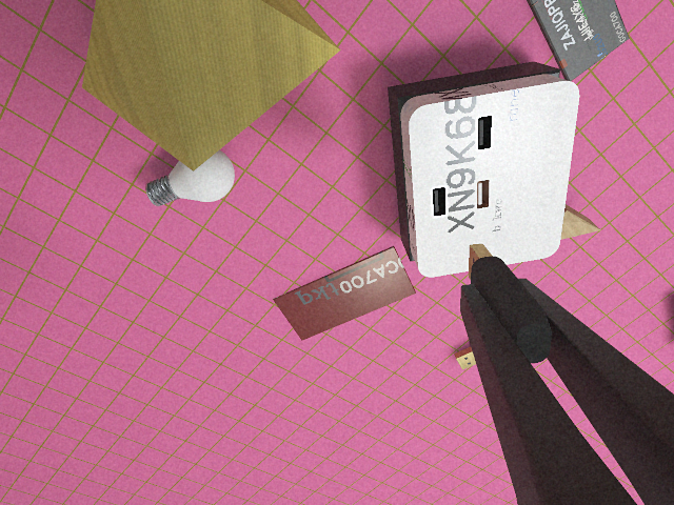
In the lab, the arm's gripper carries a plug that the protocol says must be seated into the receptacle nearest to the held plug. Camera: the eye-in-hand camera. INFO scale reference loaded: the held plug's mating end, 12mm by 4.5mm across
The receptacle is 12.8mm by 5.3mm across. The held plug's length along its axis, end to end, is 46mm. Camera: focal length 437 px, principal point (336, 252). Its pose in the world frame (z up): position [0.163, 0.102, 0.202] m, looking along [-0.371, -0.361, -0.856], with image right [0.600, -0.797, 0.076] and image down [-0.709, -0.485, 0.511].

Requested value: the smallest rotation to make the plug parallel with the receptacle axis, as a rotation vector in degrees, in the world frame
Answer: [8, -3, 0]

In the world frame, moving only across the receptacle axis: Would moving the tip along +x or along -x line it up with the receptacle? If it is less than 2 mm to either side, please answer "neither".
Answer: neither

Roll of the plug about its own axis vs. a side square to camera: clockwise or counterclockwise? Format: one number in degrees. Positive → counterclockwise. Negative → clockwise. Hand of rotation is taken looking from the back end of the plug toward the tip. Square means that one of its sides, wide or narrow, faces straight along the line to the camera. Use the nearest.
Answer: -31

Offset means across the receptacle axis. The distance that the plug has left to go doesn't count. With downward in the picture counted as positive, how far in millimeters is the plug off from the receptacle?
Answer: +1.0 mm

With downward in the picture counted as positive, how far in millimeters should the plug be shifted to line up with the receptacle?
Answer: -1.0 mm

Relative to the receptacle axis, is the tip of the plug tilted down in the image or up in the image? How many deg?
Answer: down, 8°

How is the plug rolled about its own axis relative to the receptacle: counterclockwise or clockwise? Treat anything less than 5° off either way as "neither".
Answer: neither

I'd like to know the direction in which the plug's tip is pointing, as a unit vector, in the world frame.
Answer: [-0.06, -0.14, -0.99]

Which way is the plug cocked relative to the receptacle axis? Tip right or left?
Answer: right

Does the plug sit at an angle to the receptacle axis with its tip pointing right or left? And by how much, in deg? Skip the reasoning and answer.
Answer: right, 5°

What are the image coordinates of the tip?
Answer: (475, 260)

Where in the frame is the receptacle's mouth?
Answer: (439, 201)

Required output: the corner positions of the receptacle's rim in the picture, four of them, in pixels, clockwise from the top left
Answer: (432, 188), (445, 186), (445, 214), (433, 216)

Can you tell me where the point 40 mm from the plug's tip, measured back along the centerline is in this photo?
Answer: (522, 328)

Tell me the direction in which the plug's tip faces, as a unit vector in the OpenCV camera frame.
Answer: [0.00, -0.40, 0.92]

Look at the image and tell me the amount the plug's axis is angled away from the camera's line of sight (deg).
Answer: 30°

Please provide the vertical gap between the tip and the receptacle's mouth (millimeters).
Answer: 44.3 mm

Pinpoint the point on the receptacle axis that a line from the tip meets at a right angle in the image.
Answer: (476, 257)

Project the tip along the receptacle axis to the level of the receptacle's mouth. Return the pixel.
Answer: (438, 204)
